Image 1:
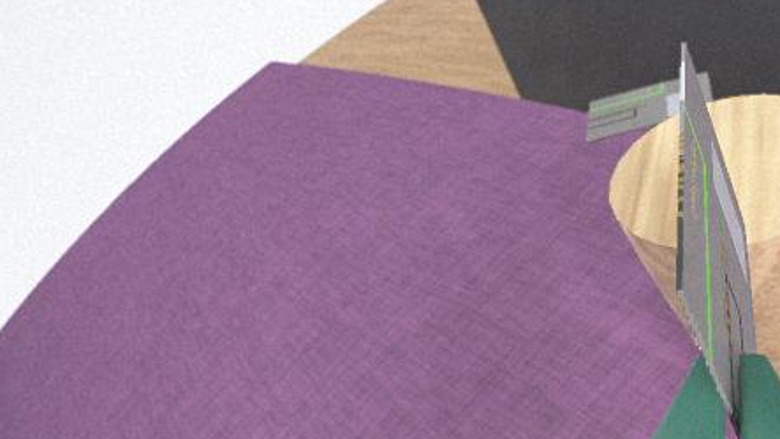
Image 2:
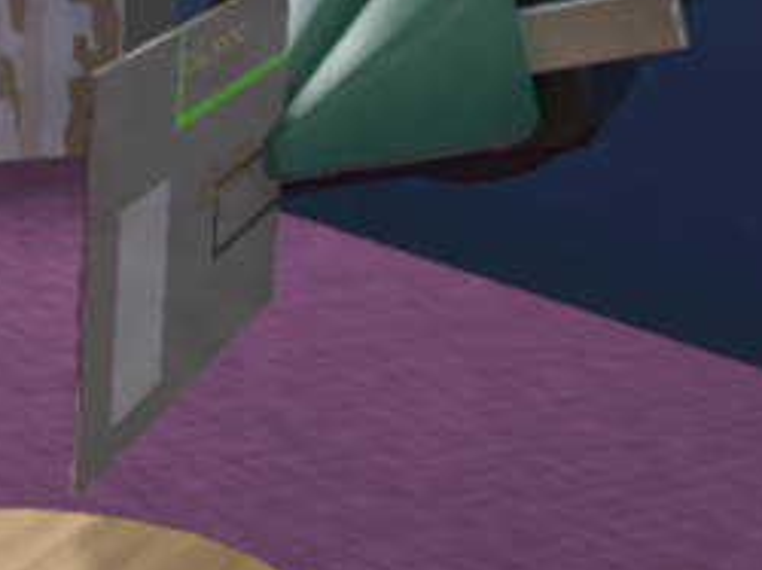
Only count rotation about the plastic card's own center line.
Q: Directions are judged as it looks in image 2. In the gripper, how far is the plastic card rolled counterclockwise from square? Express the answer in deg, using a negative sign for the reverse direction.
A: -16

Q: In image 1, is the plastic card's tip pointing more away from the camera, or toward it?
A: Away

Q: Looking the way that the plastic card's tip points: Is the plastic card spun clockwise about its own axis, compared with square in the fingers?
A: No

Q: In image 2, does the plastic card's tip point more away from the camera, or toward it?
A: Toward

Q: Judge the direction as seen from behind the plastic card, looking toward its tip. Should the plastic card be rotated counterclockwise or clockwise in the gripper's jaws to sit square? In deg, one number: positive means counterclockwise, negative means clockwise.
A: -16

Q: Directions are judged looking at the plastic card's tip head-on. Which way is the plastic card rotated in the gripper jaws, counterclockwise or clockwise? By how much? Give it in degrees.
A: Clockwise, 16 deg
